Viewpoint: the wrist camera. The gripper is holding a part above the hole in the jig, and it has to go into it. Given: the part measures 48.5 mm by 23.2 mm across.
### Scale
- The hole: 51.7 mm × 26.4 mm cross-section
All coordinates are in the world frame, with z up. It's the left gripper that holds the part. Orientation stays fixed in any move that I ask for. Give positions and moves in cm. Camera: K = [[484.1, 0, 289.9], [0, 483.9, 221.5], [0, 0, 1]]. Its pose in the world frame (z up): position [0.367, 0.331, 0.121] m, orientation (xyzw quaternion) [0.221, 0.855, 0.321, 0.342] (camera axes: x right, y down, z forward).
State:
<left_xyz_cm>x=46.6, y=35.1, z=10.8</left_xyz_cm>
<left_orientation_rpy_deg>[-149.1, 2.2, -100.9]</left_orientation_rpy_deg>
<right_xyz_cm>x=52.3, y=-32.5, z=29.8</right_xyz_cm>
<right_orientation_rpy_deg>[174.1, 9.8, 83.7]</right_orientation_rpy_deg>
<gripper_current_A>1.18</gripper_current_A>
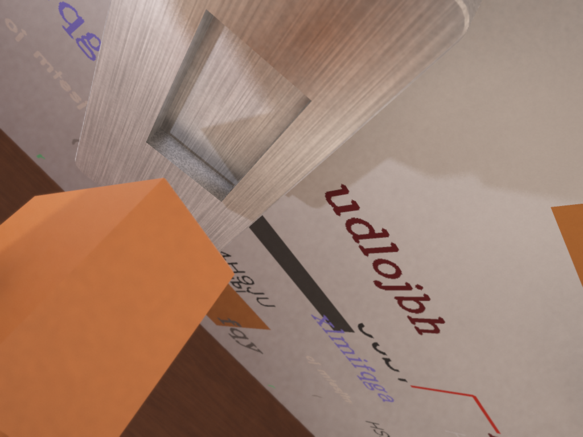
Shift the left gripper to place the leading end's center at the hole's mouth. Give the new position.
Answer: x=46.1, y=34.9, z=7.6
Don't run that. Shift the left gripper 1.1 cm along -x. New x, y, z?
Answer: x=45.5, y=35.1, z=10.8
